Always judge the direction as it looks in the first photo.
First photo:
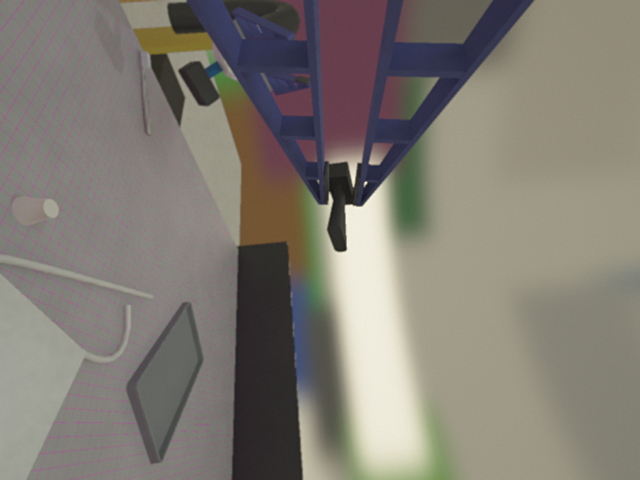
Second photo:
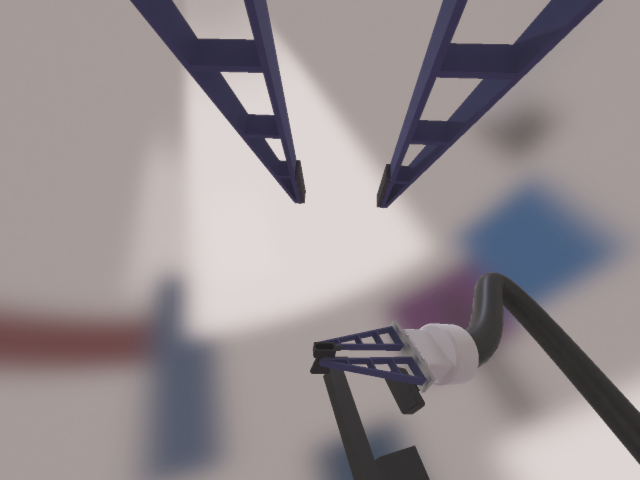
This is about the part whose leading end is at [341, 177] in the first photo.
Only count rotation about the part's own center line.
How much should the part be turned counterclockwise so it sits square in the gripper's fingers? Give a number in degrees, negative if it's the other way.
-13.0

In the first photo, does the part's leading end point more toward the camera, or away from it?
Away
